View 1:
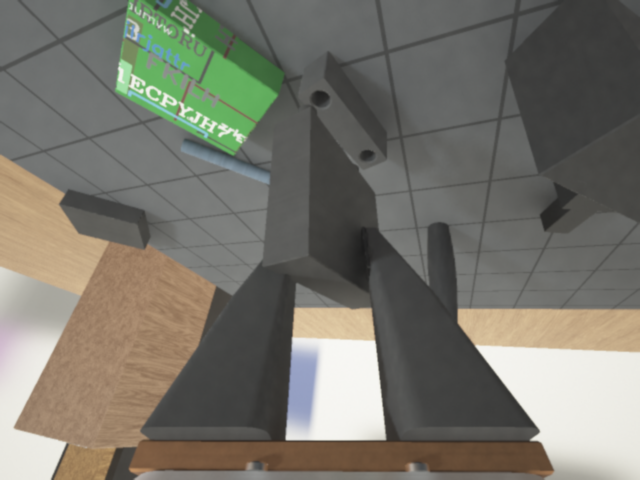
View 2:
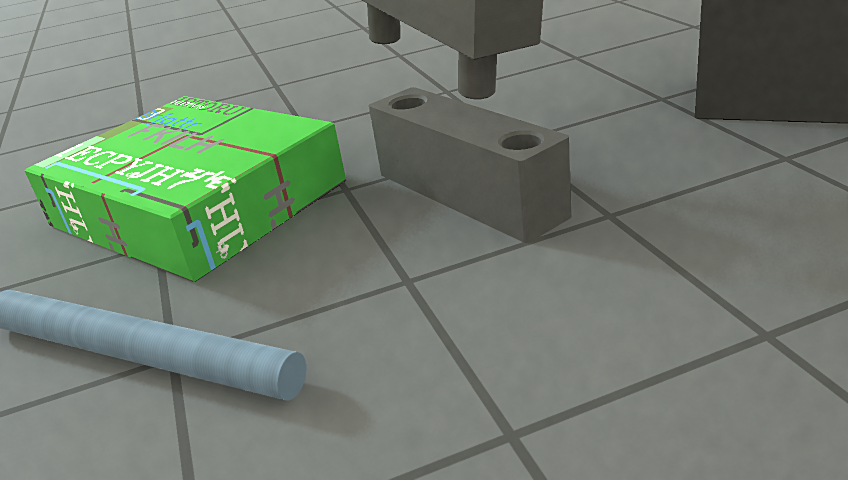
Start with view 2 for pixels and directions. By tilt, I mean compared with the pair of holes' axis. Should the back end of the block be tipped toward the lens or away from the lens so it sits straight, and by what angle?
Away from the lens, 3°
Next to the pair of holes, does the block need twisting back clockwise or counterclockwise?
counterclockwise
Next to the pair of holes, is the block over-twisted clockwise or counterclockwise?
clockwise
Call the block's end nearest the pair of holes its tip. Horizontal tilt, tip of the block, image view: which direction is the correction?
Right
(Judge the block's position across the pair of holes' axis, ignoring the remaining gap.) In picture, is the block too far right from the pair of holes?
No
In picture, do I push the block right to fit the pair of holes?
Yes
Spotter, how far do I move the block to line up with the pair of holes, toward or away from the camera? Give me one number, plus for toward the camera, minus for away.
+4.4 mm
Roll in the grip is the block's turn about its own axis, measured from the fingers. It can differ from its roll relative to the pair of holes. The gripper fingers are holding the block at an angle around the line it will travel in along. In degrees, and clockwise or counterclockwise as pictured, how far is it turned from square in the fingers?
28 degrees, counterclockwise
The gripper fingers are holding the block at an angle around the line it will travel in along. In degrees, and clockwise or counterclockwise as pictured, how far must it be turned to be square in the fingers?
28 degrees, clockwise
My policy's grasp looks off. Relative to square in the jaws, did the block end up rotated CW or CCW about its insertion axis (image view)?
CCW
